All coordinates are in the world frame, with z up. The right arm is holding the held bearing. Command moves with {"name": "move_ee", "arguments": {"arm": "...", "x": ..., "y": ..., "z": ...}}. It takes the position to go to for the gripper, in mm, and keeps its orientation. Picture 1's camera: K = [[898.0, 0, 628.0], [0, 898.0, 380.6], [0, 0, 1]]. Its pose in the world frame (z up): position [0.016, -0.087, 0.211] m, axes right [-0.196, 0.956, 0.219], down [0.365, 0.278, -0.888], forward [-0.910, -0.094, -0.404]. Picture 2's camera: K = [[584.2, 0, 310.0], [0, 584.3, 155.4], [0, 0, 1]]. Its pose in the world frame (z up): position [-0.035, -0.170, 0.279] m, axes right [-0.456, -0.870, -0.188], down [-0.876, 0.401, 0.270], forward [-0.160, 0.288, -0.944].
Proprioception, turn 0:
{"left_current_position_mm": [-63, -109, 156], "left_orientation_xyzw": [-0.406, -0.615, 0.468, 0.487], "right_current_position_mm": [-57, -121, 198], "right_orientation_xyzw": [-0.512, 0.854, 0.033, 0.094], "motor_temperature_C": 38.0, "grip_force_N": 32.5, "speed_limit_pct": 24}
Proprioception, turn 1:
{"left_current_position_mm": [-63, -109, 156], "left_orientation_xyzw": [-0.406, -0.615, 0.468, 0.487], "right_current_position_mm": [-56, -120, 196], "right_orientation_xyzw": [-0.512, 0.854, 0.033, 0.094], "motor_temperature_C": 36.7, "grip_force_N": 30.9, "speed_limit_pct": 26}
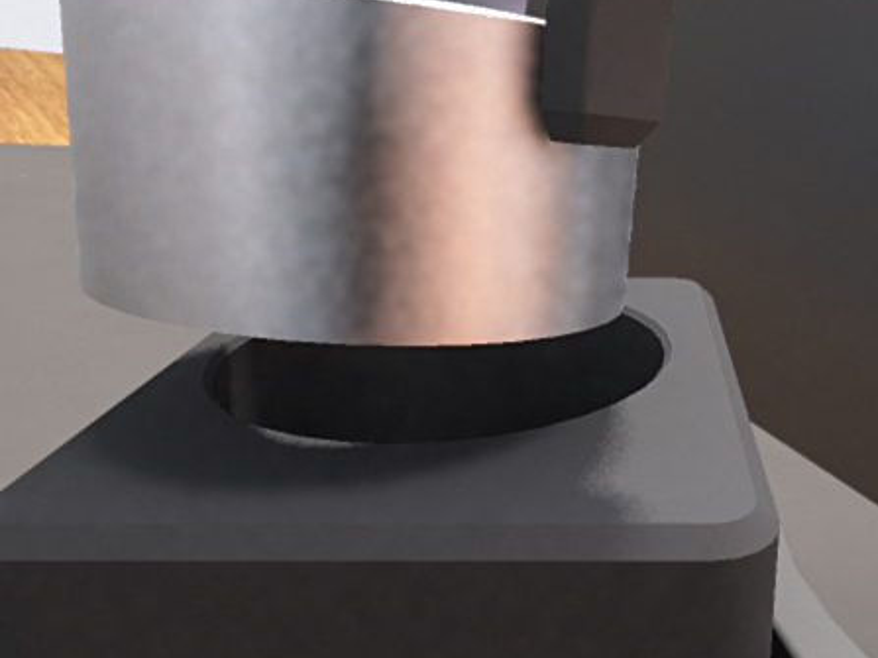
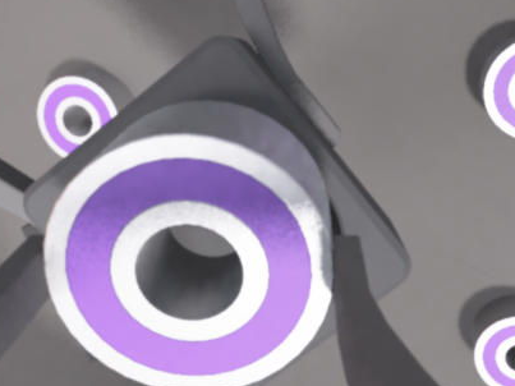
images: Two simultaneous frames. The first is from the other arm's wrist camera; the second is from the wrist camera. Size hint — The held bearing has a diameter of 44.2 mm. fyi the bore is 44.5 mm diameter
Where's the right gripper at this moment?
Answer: [-56, -120, 196]
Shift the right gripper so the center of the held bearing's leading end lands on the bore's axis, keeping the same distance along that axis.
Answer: {"name": "move_ee", "arguments": {"arm": "right", "x": -67, "y": -118, "z": 196}}
